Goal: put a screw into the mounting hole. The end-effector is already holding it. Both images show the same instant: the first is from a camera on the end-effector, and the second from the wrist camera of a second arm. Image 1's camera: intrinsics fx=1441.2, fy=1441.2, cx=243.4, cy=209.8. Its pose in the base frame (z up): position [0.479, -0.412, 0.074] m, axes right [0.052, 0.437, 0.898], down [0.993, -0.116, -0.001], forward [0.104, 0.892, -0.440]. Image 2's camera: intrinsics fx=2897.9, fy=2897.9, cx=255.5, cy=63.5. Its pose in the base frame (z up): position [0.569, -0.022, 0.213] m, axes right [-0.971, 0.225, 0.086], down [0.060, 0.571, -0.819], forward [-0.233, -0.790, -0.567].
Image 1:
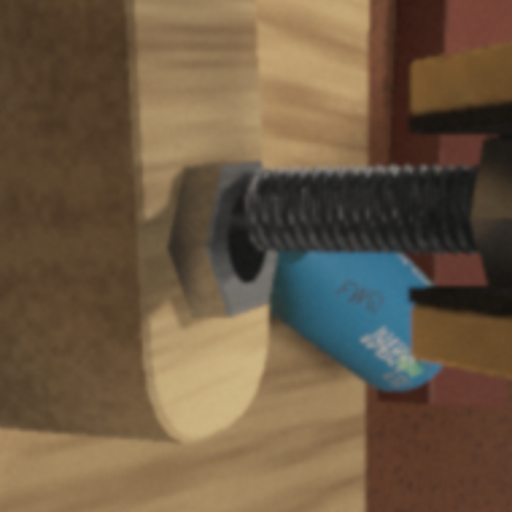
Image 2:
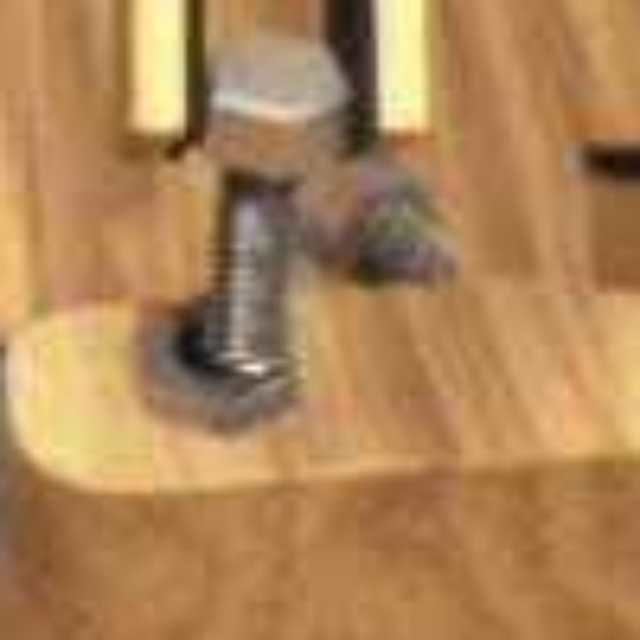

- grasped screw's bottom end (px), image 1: [263, 210]
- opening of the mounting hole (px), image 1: [248, 237]
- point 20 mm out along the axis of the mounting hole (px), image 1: [412, 239]
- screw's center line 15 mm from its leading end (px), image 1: [382, 210]
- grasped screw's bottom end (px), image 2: [246, 346]
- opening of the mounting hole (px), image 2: [216, 347]
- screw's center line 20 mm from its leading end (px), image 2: [260, 199]
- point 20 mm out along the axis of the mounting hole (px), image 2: [230, 206]
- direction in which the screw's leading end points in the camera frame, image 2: [-0.08, 0.85, 0.52]
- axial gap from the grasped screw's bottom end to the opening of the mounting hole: 1.3 mm
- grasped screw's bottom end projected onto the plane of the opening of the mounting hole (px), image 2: [245, 355]
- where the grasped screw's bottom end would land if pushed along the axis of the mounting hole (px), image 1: [253, 210]

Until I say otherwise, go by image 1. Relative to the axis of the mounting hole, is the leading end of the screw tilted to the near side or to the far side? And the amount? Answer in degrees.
3° to the far side

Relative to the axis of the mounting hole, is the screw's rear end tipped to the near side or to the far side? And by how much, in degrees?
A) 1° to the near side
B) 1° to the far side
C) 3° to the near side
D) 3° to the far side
C

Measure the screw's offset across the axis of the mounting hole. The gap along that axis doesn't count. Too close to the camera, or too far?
Too far.

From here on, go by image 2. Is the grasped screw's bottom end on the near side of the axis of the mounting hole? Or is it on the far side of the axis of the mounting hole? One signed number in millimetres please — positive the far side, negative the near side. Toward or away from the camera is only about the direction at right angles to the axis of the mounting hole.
-0.8
